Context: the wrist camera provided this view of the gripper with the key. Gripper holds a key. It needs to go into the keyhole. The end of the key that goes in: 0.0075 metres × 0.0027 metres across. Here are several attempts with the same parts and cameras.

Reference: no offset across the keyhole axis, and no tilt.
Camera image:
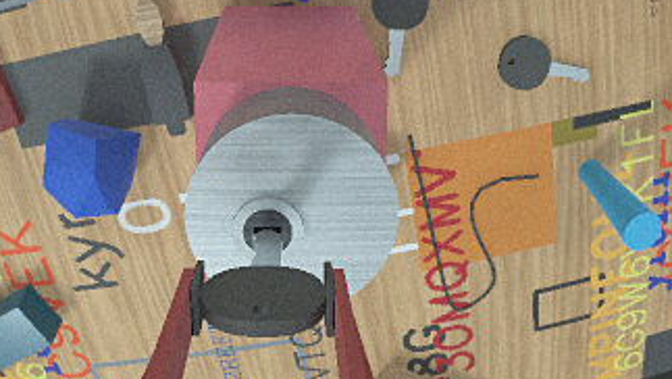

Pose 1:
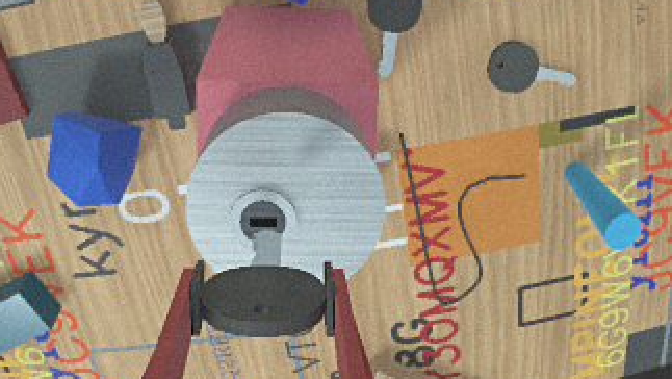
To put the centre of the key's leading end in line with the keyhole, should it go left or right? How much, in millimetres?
left, 2 mm
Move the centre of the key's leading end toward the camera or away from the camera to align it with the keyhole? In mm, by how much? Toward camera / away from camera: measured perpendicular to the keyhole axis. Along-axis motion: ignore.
away, 3 mm
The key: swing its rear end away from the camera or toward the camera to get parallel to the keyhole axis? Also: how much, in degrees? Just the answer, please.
0°
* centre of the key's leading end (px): (267, 235)
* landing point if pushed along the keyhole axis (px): (268, 213)

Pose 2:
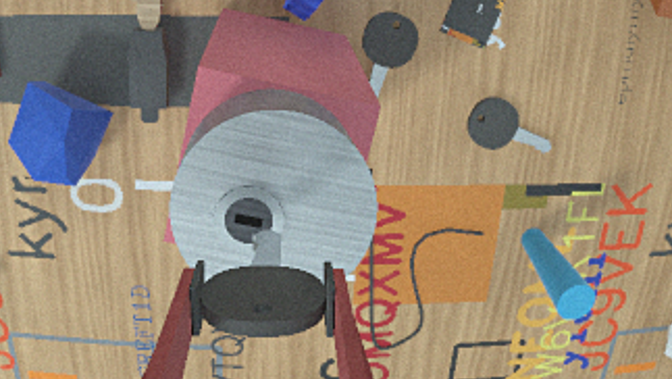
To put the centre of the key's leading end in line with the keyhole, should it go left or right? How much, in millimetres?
left, 5 mm
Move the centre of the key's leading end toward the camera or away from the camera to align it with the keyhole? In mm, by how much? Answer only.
toward, 1 mm
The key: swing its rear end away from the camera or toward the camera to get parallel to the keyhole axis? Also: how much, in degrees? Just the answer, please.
toward, 2°
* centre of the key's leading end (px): (267, 235)
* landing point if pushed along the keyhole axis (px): (266, 225)

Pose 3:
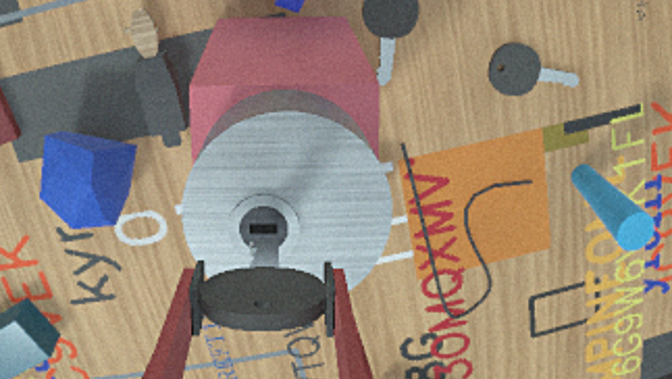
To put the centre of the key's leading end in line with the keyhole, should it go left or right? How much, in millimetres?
0 mm
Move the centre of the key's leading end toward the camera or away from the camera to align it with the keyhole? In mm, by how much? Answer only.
toward, 2 mm
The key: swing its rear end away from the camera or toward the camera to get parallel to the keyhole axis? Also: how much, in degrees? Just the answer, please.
away, 2°
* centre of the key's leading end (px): (264, 242)
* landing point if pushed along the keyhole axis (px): (264, 235)

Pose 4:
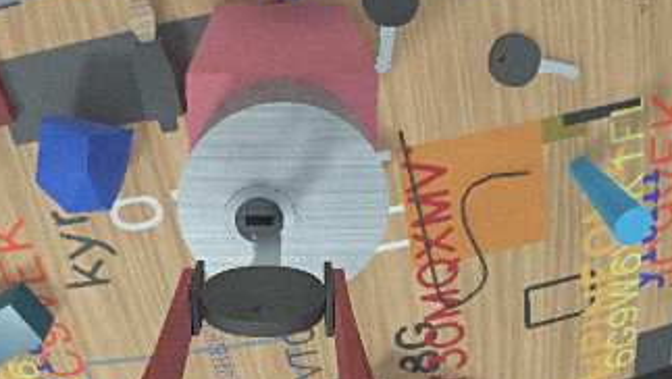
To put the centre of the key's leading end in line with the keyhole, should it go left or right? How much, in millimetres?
left, 2 mm
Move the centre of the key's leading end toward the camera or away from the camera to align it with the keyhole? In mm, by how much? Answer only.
toward, 2 mm
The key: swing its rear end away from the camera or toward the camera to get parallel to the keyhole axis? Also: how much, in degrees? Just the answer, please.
toward, 1°
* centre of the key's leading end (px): (267, 235)
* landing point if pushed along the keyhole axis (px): (267, 229)

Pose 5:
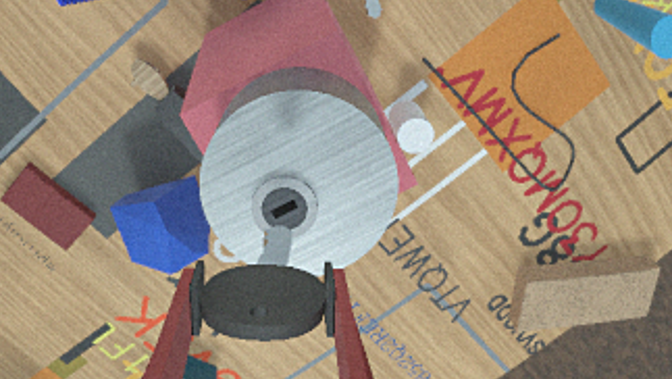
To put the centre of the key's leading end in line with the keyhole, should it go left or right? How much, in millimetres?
right, 1 mm
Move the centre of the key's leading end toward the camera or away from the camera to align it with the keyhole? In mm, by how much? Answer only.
away, 1 mm
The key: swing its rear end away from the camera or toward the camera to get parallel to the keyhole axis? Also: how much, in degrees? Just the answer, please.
toward, 2°
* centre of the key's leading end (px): (279, 230)
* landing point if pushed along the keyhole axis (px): (282, 205)

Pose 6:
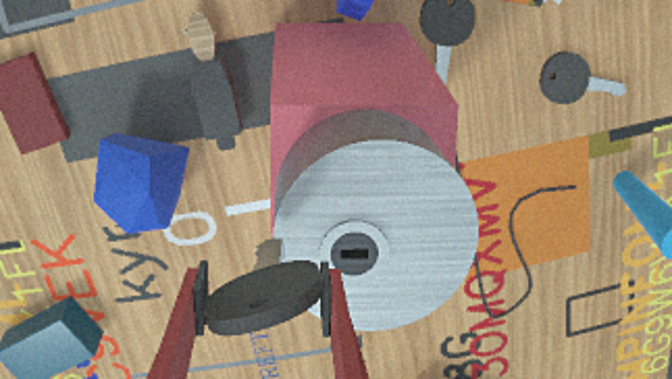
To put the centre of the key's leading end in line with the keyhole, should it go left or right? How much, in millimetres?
right, 22 mm
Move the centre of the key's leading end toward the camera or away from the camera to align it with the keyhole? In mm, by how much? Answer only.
away, 8 mm
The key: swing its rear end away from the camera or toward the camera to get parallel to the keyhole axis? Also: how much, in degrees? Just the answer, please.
away, 5°
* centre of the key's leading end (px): (270, 243)
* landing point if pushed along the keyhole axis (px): (271, 236)
